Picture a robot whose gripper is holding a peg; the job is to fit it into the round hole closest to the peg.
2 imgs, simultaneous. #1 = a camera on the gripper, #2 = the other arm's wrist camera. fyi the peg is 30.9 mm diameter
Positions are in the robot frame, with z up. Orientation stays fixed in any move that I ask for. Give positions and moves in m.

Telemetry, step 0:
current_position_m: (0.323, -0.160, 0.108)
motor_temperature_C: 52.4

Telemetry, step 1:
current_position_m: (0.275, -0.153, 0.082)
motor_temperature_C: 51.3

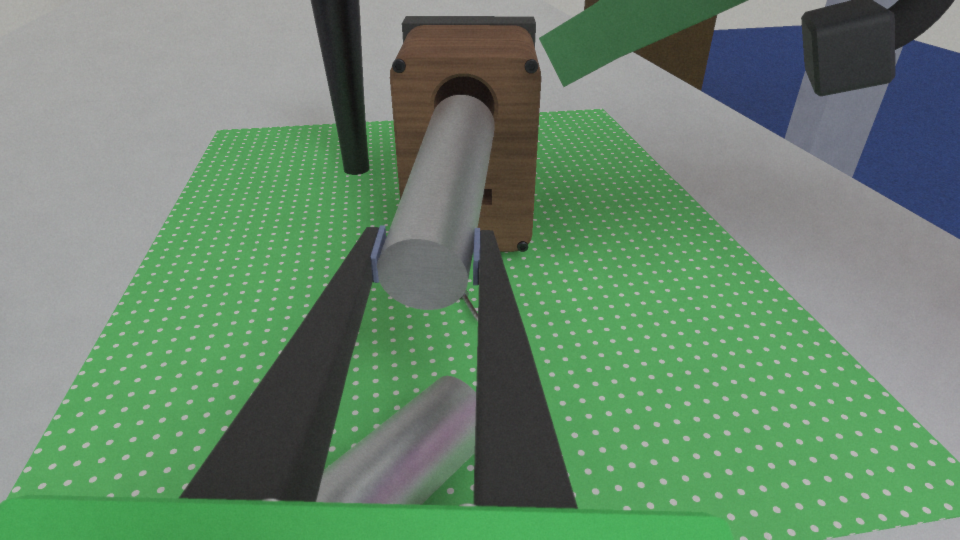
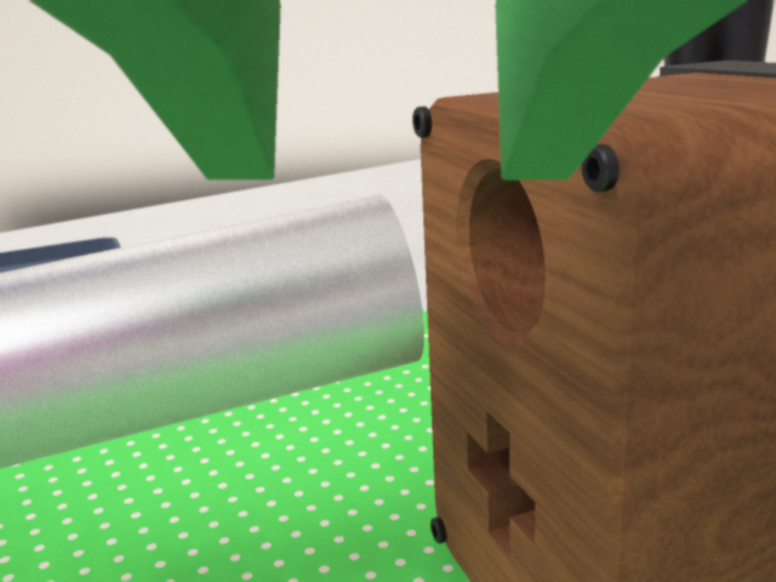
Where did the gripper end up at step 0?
(0.323, -0.160, 0.108)

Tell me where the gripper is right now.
(0.275, -0.153, 0.082)

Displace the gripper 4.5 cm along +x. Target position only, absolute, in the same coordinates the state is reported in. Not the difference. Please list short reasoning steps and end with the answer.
Now at (0.275, -0.153, 0.082)
Move by (0.045, 0.000, 0.000)
x: 0.275 + 0.045 = 0.320
y: -0.153 + 0.000 = -0.153
z: 0.082 + 0.000 = 0.082
Answer: (0.320, -0.153, 0.082)

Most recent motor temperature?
51.3 C
